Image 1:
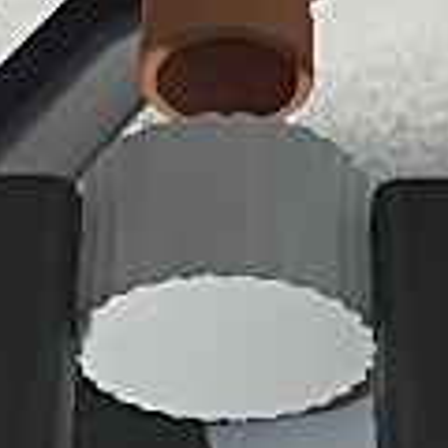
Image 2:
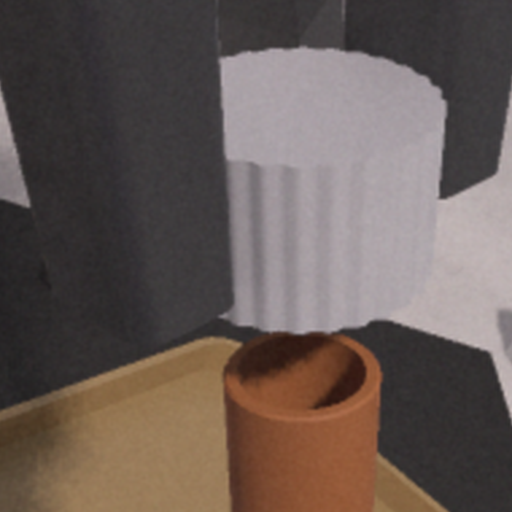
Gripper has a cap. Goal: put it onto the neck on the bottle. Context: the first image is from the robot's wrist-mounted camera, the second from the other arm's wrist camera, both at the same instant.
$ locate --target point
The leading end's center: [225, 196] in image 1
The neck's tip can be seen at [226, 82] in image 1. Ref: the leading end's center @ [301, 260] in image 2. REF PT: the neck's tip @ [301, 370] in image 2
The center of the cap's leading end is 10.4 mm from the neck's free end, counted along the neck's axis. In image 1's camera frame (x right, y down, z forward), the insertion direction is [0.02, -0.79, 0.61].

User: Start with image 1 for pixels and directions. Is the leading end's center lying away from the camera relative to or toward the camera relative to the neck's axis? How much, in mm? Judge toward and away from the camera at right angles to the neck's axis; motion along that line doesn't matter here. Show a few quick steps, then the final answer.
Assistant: Image 1: leading end at [225, 196], neck at [226, 82]
Image 2: leading end at [301, 260], neck at [301, 370]
Let g be the gap along the axis, d the offset away from image 1's camera, and s the offset to the right in image 1
s ≈ 0.0 mm
In image 1 it looks 8.2 mm out along the axis: 0.79 g + 0.61 d = 8.2
In image 2 it looks 8.5 mm out along the axis: 0.82 g - 0.41 d + 0.4 s = 8.5
Solving: g = 10.4 mm, d = 0.0 mm
Answer: 0.0 mm
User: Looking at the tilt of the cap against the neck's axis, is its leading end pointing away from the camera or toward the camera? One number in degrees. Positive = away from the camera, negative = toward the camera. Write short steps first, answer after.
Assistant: Leading end at [225, 196]
10 mm back along its center line: [224, 320]
If it were straight, that would be at [224, 320]
The difference has a component of 0.0 px toward the camera
At about 7.29 px/mm, that's 0.0 / 7.29 = 0.0 mm
Its rear end leans asin(0.0 / 10) = 0° that way
Answer: 0
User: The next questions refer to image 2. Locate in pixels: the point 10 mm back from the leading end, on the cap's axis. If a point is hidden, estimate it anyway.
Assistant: [301, 136]
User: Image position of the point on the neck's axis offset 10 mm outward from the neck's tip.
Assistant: [301, 264]
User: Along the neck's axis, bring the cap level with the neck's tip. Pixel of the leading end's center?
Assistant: [301, 370]
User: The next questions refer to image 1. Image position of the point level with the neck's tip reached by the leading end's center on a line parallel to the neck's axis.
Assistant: [226, 82]
